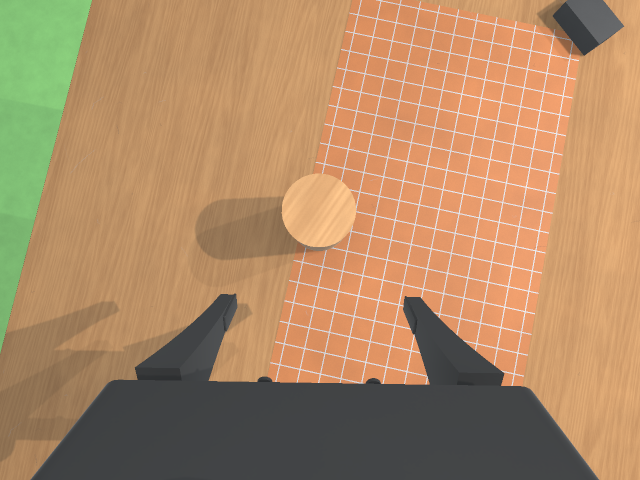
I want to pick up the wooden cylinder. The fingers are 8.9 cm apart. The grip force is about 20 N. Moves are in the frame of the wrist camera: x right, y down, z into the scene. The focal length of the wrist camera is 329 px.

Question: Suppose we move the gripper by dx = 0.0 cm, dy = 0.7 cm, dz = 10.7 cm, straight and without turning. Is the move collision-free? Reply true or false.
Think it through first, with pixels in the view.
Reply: Path of the gripper's tip: (320, 301) to (320, 286)
Height above the table: 9.5 cm to -1.2 cm
After 9.3 cm, a finger hits the table at (265, 291).
Answer: false
